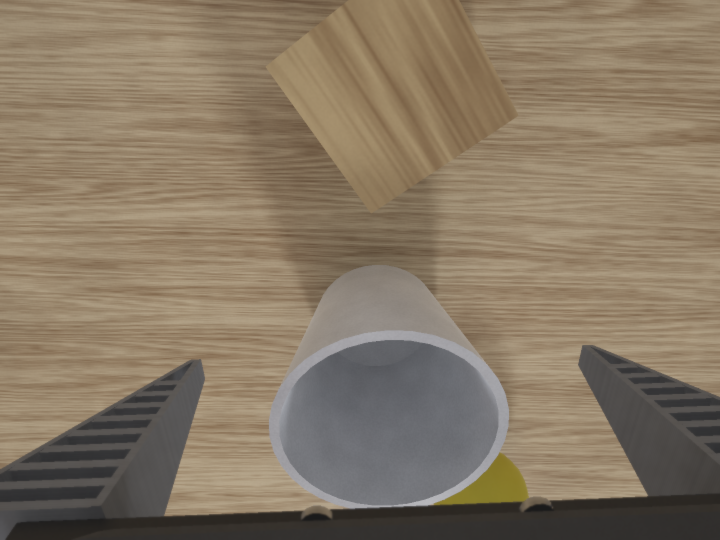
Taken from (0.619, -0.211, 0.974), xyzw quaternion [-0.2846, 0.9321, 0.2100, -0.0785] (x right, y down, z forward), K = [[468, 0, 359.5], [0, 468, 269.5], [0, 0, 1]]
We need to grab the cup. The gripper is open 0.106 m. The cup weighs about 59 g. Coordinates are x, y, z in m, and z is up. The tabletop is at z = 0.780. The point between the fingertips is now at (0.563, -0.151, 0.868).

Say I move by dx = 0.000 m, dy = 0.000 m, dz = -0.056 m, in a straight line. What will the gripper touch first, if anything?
Nothing

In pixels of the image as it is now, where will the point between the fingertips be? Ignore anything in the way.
(379, 274)
